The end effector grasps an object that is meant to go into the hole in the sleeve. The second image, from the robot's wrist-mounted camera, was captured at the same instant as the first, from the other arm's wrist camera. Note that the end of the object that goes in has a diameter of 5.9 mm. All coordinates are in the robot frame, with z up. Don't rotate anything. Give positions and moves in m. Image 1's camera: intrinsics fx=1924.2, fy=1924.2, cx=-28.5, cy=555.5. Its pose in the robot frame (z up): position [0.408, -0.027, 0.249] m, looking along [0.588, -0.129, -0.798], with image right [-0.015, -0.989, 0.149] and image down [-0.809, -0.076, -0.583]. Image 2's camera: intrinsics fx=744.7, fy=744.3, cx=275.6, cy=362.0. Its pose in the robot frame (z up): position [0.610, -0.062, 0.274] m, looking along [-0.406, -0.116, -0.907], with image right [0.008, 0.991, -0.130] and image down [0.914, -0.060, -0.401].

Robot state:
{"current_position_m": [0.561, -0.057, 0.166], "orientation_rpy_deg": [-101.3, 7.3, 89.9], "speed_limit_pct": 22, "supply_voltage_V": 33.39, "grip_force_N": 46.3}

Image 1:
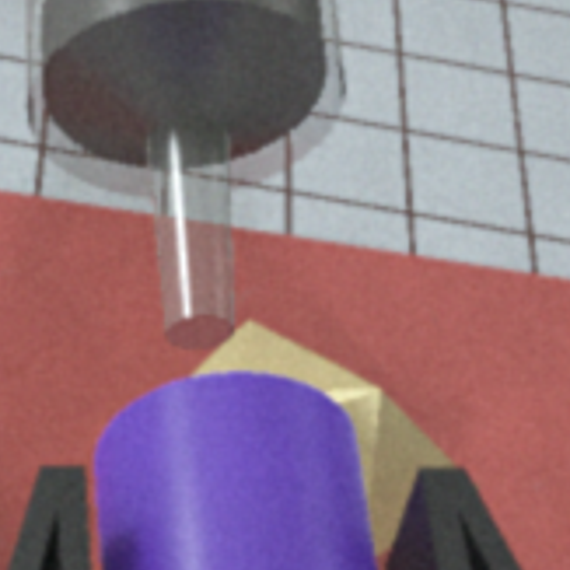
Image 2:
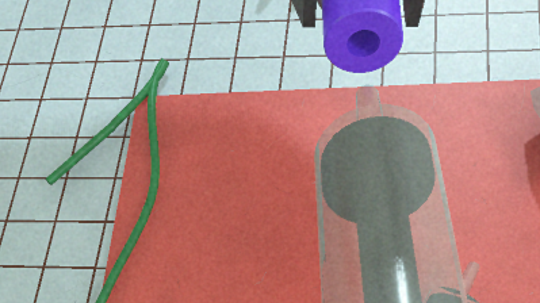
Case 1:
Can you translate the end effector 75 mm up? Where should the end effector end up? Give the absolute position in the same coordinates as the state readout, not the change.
[0.561, -0.057, 0.241]
